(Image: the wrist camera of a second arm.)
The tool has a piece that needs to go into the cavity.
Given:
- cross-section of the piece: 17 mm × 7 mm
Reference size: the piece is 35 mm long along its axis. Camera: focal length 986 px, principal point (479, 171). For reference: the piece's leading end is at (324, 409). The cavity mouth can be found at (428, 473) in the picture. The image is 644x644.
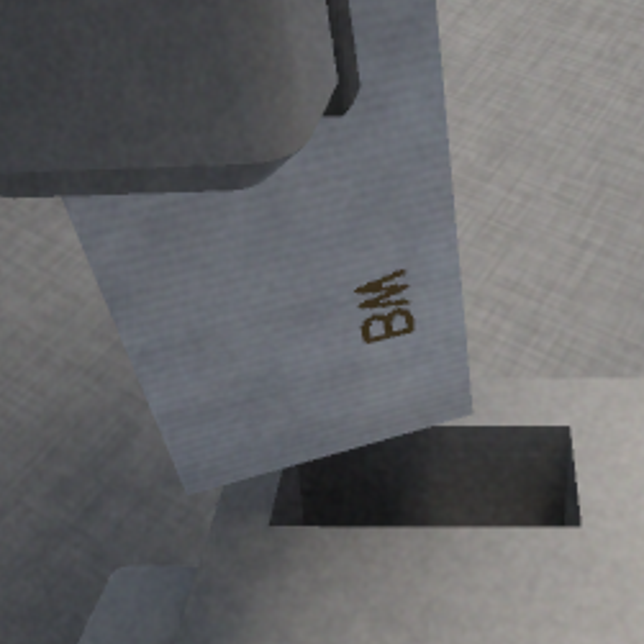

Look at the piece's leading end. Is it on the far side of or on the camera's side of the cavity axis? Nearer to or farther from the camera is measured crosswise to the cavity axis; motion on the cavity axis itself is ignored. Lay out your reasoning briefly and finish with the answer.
Tip at (324, 409), cavity at (428, 473)
Gap along the axis ≈ 4.9 mm
Pushed straight in, it lands at (330, 469)
Its miss has a component of 13.5 px away from the camera
Scale that way ≈ 11.48 px/mm
Offset = 13.5 / 11.48 = 1.2 mm
Answer: Far side

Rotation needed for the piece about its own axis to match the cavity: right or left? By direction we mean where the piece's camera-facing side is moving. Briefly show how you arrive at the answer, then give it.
Across its tip, its midline runs from (184, 448) to (457, 373)
Matched to the cavity, that would run from (187, 414) to (462, 405)
So it's rolled about 17° right
Answer: Left

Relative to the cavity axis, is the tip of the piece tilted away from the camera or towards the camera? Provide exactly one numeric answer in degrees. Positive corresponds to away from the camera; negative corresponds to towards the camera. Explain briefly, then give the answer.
If it were straight, the piece would be seen about 49° from end-on
It's seen about 39° from end-on
Its back end leans 49 - 39 = 10° towards the camera, so its tip points away from the camera
Answer: +10

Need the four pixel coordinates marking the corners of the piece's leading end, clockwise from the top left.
(180, 402), (442, 333), (473, 417), (188, 497)

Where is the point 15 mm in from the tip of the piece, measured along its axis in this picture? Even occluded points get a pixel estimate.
(280, 229)

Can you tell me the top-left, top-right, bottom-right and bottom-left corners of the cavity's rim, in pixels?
(293, 425), (570, 426), (581, 527), (268, 526)

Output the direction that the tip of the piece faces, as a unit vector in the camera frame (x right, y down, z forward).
[0.05, 0.77, 0.63]

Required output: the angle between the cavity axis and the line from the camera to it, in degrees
45 deg

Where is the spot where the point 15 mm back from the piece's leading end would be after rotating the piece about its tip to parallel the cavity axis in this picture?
(304, 195)
